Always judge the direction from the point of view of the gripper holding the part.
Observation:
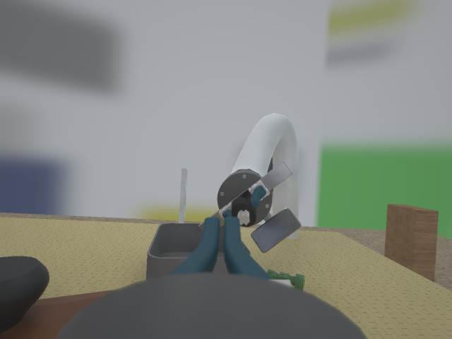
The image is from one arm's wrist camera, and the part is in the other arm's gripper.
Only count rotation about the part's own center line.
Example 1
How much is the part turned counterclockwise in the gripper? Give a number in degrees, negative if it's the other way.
-10
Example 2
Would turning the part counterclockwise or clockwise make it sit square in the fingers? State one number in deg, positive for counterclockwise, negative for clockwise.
+10
